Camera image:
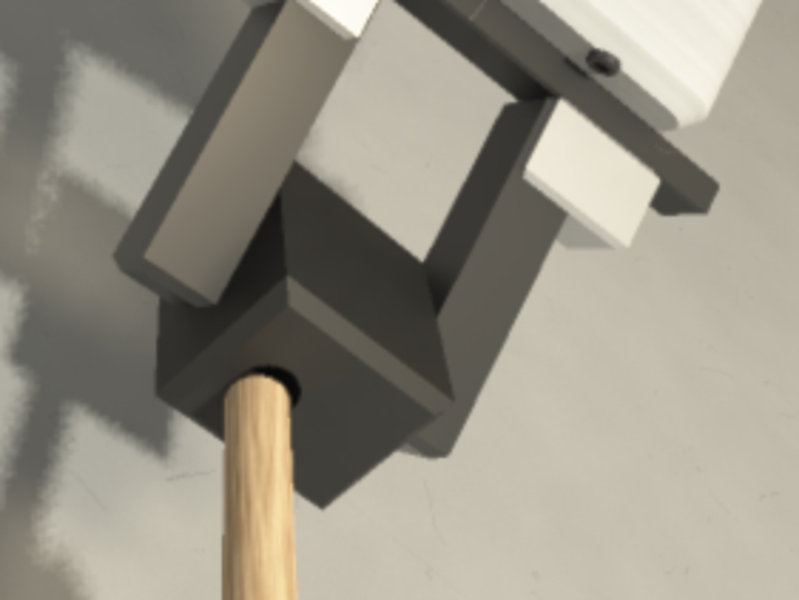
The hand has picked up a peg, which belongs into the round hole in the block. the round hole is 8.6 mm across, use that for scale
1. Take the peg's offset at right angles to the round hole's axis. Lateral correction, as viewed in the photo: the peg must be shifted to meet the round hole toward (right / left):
Right
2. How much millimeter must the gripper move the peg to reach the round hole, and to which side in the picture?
1.3 mm to the right
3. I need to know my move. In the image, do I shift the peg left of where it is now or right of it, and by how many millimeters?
Right of it, 1.3 mm
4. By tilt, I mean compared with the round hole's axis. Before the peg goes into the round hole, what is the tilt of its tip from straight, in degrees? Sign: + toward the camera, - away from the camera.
-2°
